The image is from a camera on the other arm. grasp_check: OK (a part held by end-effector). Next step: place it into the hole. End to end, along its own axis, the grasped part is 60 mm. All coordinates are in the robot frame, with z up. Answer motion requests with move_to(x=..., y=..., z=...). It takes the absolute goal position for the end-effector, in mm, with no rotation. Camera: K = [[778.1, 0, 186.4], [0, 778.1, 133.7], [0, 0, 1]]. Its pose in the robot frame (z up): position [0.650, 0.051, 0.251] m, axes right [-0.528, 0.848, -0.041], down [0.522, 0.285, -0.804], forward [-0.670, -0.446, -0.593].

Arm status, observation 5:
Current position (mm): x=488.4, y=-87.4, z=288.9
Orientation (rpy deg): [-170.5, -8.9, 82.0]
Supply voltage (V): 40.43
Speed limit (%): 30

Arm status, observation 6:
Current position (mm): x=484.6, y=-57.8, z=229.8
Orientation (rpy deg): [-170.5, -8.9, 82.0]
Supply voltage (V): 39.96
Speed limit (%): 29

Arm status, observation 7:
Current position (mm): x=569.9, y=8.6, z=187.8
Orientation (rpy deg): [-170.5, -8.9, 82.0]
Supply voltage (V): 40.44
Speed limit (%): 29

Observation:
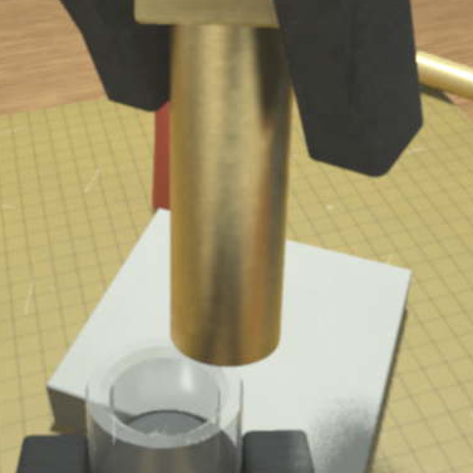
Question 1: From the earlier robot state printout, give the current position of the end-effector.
x=569.9, y=8.6, z=187.8
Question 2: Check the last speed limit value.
29%
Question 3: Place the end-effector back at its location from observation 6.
move_to(x=484.6, y=-57.8, z=229.8)
